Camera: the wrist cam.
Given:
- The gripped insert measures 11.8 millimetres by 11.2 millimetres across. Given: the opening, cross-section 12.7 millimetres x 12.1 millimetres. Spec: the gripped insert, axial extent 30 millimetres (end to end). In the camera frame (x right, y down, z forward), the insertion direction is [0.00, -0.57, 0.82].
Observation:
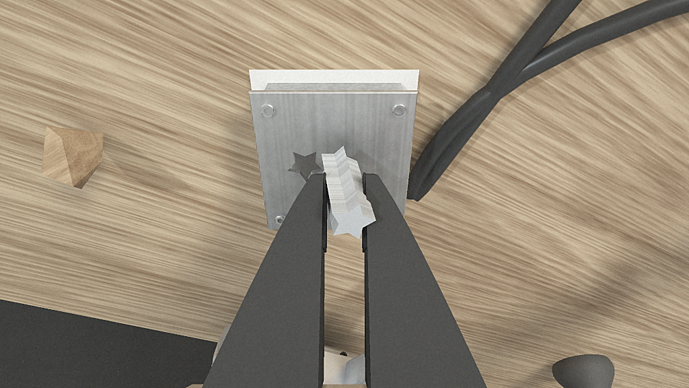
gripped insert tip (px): [337, 162]
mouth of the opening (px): [305, 165]
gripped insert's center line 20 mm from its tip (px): [346, 199]
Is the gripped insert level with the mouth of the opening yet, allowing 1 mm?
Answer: no
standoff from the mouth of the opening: 7.9 mm
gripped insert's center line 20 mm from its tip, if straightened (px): [336, 199]
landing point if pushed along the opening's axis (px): [338, 150]
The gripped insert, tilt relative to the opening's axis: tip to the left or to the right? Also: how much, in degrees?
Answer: 8° left
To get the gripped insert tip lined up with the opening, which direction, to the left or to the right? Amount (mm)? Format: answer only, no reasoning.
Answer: 10.5 mm left
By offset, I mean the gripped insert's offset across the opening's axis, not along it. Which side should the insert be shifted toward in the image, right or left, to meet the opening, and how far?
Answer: Left, 10.5 mm
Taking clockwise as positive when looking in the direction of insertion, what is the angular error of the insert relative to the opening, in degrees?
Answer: -19°
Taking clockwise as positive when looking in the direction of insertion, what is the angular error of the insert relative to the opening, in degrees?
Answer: -19°
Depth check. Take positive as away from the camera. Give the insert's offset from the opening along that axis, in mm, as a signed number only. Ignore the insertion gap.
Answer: -7.1
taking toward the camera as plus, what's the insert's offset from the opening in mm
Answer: +7.1 mm
